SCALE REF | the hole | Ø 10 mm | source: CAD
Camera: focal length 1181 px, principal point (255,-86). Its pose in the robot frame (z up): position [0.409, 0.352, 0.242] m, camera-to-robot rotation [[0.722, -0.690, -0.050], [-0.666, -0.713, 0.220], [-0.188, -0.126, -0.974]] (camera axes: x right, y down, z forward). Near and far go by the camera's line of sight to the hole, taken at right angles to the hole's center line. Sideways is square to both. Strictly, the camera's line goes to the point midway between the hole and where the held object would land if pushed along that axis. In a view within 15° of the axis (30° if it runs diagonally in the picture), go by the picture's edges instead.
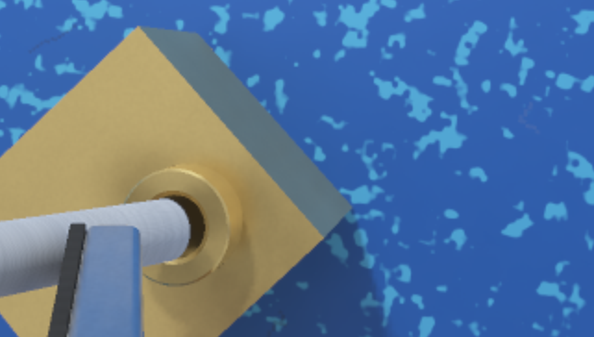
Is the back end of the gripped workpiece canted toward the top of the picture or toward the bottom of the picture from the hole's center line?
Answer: Up
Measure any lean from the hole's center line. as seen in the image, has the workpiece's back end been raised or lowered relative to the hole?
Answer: it's been raised.
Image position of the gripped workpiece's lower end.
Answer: (165,230)
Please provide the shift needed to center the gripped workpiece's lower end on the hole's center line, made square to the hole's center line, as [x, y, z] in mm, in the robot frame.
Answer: [-1.3, 0.1, 0.0]
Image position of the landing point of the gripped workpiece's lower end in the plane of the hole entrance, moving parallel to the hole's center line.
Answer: (180,222)
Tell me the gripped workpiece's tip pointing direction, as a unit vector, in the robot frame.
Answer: [0.26, -0.26, -0.93]
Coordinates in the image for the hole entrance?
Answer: (173,227)
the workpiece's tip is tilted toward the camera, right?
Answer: yes
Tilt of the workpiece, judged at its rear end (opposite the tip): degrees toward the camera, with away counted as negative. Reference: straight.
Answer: -19°
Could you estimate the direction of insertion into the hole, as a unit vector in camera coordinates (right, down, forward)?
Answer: [0.19, 0.13, 0.97]
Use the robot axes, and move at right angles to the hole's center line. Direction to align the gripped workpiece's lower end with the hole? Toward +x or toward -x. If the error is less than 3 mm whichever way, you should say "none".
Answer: none
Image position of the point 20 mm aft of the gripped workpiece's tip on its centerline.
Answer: (78,245)
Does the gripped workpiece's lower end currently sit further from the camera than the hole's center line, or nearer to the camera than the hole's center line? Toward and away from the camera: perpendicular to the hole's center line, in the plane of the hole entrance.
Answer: Nearer
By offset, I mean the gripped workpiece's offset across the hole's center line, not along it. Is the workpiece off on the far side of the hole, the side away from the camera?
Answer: No
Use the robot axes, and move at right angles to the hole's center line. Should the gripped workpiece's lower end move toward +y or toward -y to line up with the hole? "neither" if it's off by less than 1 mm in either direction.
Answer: neither
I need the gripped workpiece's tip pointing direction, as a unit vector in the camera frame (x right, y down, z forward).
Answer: [0.54, 0.12, 0.84]
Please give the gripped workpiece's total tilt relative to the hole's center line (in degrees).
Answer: 22
